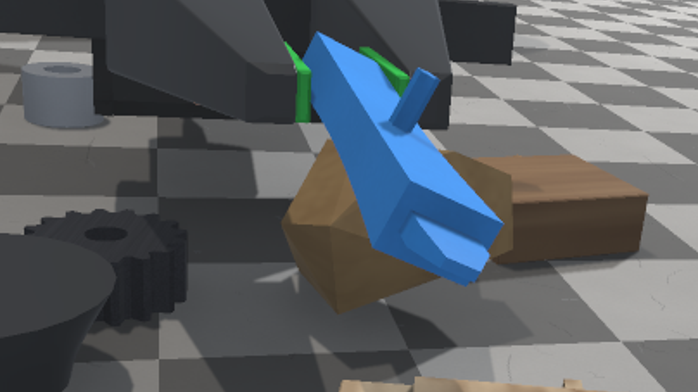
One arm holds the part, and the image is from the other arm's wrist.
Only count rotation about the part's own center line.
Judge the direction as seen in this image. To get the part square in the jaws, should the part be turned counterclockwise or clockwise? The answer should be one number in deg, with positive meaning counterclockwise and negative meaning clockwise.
24
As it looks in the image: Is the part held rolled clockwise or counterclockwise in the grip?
clockwise
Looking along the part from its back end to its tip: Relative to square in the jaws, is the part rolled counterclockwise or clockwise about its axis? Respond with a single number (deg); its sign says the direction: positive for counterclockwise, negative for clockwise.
24
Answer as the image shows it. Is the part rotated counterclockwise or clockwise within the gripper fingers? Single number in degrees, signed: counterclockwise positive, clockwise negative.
-24
